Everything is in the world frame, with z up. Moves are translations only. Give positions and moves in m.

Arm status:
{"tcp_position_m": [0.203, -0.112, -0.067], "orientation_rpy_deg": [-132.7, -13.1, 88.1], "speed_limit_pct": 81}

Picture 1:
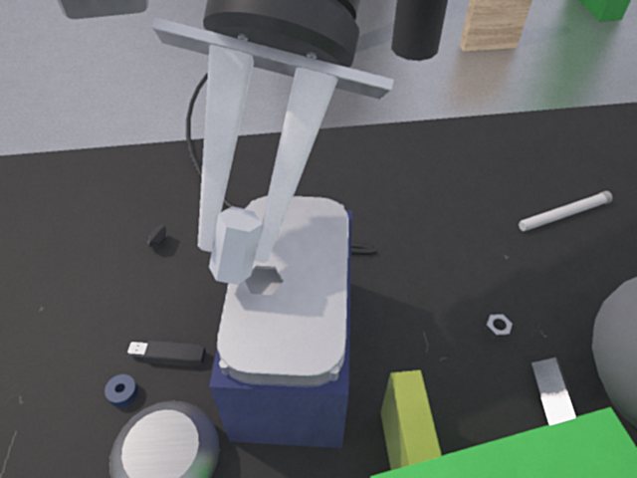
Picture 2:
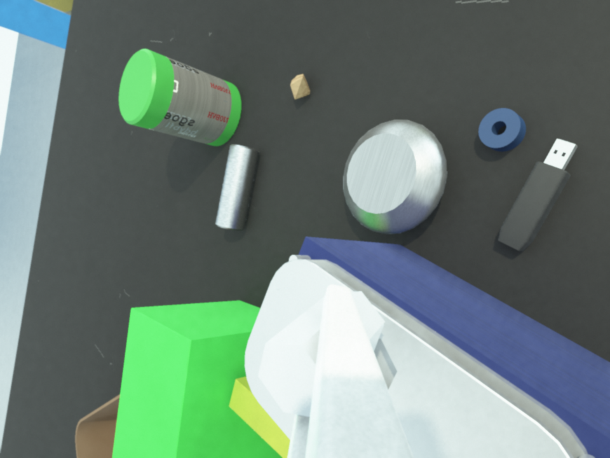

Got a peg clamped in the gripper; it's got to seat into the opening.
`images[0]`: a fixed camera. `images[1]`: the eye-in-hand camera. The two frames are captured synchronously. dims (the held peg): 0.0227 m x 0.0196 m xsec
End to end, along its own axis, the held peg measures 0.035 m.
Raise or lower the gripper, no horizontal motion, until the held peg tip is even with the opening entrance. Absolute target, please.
[0.203, -0.112, -0.081]
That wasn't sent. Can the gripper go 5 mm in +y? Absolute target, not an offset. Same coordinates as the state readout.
[0.203, -0.107, -0.067]
